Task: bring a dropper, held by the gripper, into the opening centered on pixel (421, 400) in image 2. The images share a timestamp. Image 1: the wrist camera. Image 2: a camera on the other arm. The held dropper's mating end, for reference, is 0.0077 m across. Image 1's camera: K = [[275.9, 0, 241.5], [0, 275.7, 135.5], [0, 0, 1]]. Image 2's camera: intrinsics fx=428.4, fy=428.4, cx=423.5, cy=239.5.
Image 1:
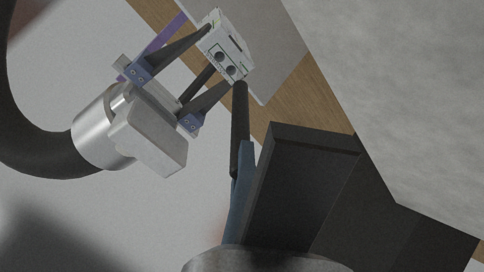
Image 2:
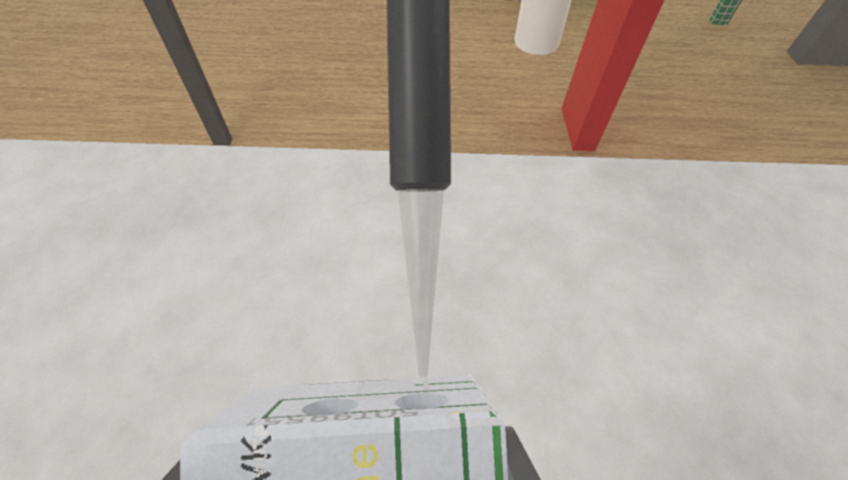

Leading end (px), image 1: (240, 65)
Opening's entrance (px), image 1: (231, 70)
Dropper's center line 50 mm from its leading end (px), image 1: (240, 101)
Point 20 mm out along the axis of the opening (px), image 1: (233, 80)
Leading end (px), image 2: (423, 375)
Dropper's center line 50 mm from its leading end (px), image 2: (419, 74)
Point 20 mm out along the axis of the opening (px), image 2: (415, 267)
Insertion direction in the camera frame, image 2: [0.05, 1.00, -0.08]
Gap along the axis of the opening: 2 mm
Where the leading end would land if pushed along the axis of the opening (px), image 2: (423, 386)
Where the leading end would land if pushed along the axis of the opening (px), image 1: (240, 64)
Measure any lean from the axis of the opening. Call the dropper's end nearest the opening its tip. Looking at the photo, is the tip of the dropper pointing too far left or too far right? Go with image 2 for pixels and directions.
It's pointing too far left.
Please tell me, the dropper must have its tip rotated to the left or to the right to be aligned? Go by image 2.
To the right.
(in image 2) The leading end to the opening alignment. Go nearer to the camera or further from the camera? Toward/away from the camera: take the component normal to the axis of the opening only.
Nearer
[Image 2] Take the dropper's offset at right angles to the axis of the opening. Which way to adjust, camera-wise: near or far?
Near.
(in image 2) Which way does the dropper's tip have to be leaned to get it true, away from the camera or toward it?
Toward
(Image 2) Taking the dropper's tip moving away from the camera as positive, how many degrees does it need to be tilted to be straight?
-8°
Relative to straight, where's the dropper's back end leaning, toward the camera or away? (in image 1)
It's leaning away from the camera.
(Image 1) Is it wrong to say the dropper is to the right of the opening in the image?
No
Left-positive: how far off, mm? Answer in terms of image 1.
-8 mm
